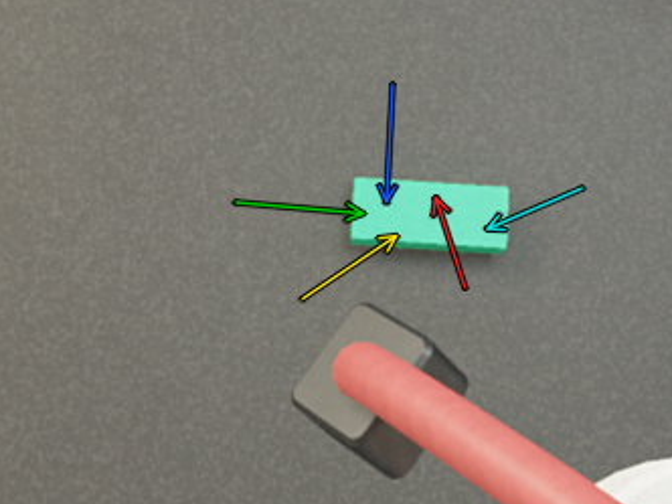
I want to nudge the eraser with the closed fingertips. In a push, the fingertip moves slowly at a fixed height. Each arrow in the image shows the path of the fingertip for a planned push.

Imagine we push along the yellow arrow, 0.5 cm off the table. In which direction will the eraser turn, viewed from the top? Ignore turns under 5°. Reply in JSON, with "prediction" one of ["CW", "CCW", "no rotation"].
{"prediction": "CW"}
